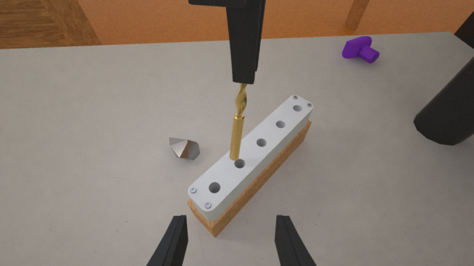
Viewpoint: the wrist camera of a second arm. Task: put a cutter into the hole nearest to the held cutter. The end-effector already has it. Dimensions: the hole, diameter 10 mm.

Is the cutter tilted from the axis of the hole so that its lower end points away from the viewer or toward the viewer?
toward
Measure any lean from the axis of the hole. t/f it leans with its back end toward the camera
false
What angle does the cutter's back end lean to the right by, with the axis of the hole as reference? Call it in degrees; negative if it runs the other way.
6
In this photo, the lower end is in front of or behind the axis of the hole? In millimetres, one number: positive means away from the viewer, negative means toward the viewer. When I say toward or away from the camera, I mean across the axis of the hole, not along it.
0.8
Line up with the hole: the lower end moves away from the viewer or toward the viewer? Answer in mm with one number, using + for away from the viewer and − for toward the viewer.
-0.8
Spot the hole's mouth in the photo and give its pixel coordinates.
(239, 163)
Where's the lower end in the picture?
(234, 157)
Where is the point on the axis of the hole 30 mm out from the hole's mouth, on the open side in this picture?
(240, 145)
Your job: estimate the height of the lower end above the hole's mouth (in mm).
8.5
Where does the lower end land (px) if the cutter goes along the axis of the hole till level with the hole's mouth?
(234, 162)
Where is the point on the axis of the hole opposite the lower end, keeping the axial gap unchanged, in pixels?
(239, 158)
